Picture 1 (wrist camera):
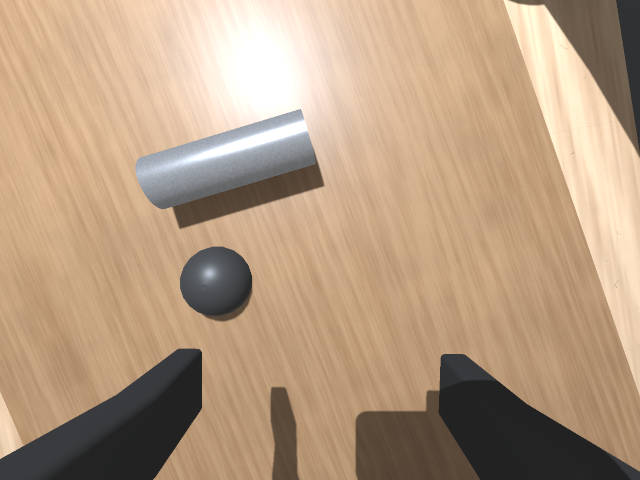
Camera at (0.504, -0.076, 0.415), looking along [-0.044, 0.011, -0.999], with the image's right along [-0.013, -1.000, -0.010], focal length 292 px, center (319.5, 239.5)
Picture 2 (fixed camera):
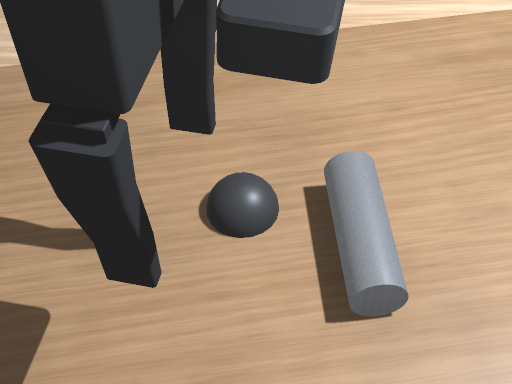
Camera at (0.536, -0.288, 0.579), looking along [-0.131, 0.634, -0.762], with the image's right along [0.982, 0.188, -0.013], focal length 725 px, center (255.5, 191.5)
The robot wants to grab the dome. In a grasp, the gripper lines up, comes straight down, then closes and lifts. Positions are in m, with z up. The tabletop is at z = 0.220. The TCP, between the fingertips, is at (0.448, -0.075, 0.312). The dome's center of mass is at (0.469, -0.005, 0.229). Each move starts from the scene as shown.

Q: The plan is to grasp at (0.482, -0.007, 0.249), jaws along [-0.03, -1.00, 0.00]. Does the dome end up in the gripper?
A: No.

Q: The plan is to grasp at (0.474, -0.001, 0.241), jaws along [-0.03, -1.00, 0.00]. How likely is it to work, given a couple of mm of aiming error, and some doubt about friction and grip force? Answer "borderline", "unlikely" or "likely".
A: unlikely

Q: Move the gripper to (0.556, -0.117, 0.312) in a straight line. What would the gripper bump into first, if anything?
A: Nothing

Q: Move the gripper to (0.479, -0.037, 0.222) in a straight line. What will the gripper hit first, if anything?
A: The dome

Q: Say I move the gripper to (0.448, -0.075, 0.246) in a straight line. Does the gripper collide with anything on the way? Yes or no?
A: No

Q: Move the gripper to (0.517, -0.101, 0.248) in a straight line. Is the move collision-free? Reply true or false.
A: true
